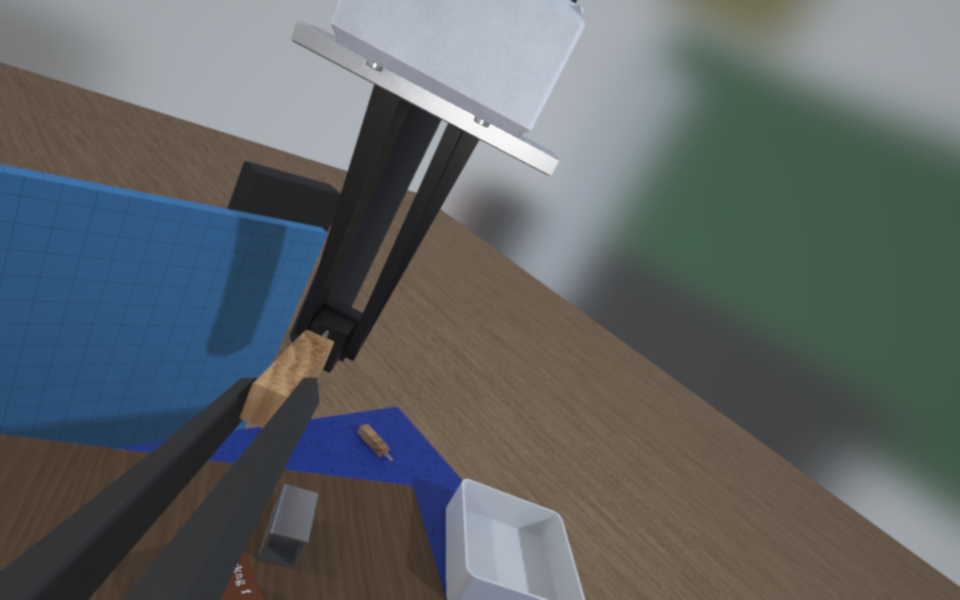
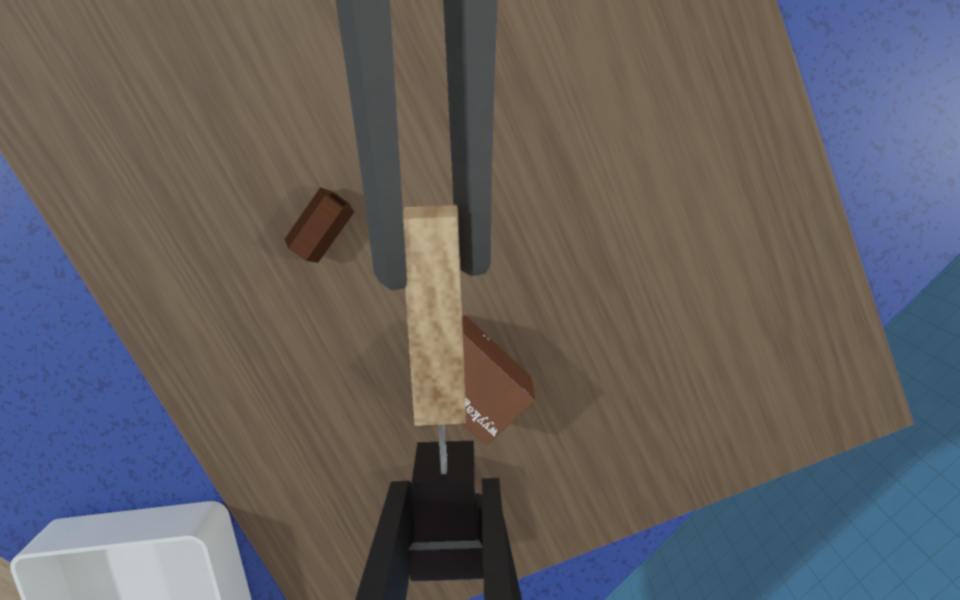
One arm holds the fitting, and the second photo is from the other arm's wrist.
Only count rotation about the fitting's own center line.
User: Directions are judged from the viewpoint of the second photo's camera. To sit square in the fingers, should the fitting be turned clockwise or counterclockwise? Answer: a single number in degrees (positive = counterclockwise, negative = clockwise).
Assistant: 25.7

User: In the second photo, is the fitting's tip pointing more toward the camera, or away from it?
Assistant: Away

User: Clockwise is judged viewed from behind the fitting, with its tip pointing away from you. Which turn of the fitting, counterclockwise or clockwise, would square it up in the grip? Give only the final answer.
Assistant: Counterclockwise
